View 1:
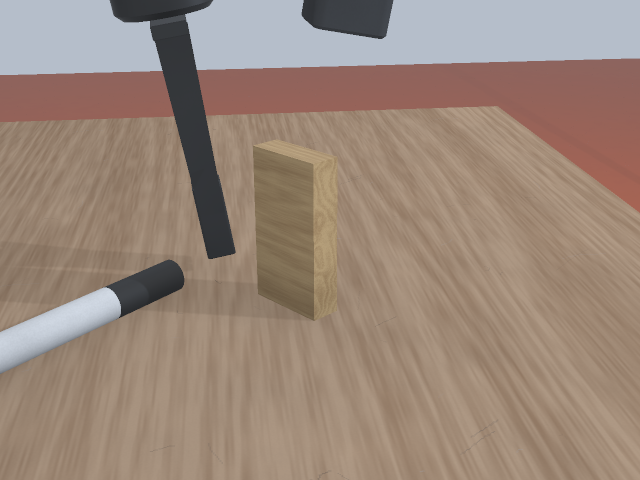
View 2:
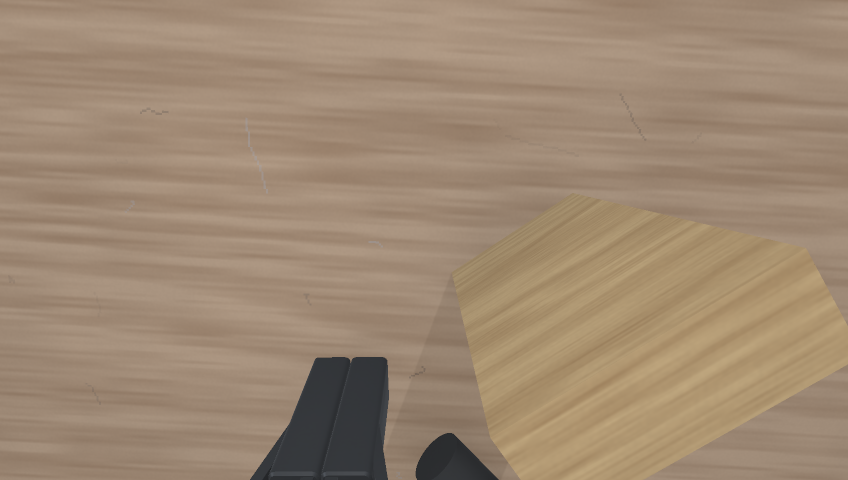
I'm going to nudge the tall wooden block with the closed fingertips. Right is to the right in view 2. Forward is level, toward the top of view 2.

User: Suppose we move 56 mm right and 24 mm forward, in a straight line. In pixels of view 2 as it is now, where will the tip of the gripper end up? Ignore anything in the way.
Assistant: (559, 294)

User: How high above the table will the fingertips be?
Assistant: 10 mm

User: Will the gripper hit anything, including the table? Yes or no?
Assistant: Yes

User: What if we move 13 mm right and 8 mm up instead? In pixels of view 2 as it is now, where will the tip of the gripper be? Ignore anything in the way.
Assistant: (397, 393)

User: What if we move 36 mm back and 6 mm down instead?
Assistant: (359, 478)
